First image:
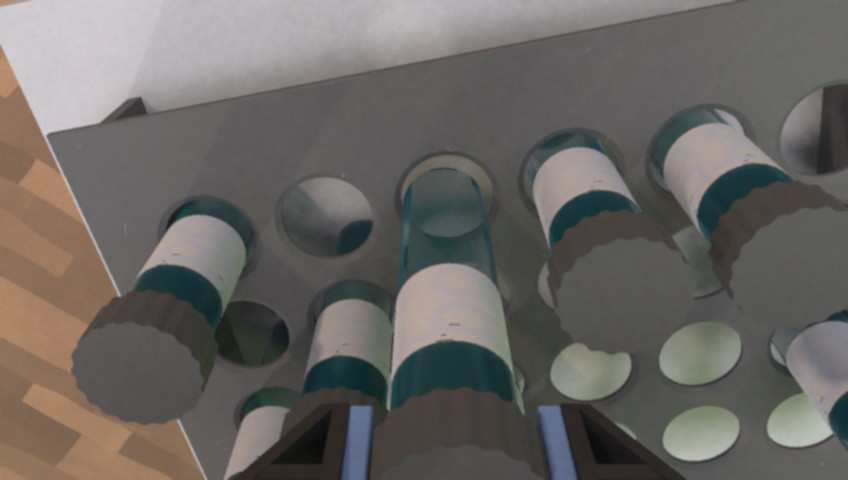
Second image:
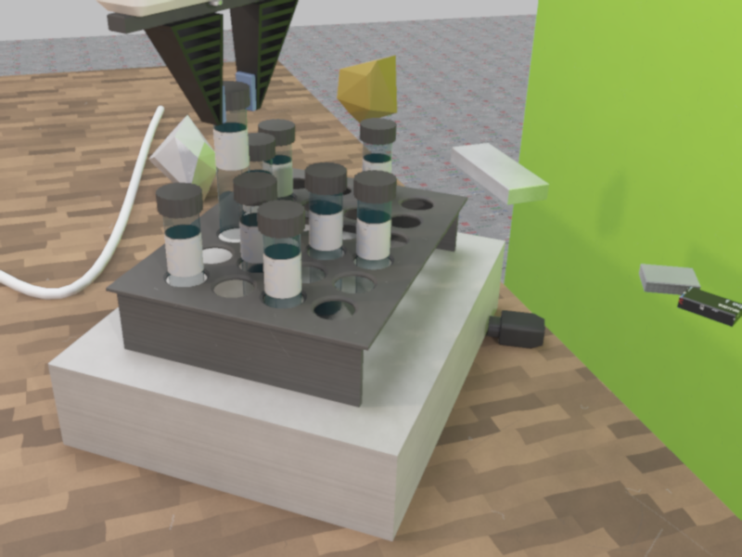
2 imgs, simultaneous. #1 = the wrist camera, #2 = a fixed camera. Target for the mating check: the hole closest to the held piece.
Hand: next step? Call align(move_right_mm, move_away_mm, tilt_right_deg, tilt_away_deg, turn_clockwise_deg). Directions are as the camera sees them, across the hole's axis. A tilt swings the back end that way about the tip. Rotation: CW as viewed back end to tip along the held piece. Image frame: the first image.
align(0.7, -0.3, 0, 0, 0)
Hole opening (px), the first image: (447, 200)
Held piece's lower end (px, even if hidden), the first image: (443, 202)
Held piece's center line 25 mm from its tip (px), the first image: (447, 274)
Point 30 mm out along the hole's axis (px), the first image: (453, 290)
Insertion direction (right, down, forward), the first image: [0.00, -0.48, 0.88]
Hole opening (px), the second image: (236, 232)
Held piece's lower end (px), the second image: (236, 233)
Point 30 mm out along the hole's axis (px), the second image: (233, 172)
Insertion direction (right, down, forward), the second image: [-0.03, 0.88, 0.48]
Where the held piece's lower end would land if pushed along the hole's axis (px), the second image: (236, 233)
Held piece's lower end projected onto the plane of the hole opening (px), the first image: (443, 202)
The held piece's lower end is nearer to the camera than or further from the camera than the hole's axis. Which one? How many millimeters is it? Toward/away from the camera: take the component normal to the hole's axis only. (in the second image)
0.7 mm nearer
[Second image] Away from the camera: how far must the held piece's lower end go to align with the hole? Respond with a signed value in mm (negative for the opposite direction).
0.7
